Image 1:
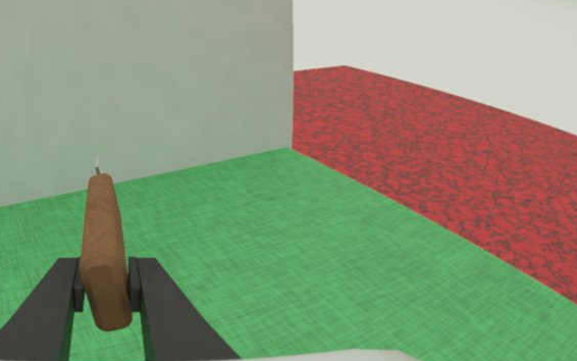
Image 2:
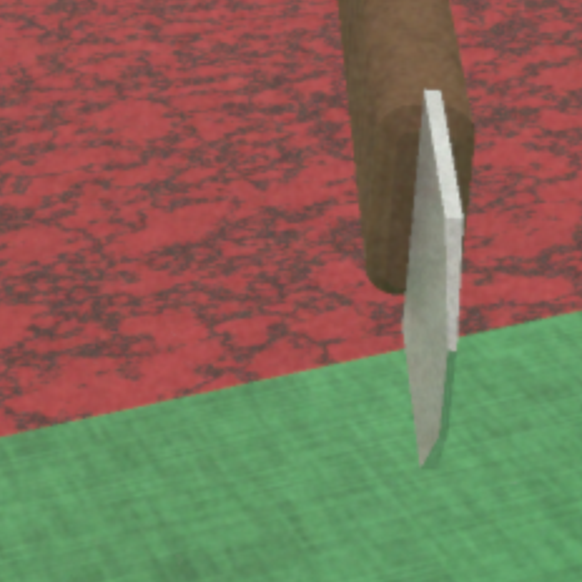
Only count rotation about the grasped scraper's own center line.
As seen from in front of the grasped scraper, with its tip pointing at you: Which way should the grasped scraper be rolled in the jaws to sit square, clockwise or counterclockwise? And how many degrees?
Counterclockwise, 14 deg
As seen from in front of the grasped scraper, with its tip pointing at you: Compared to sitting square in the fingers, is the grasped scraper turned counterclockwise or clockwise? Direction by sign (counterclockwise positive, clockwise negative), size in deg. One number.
-14
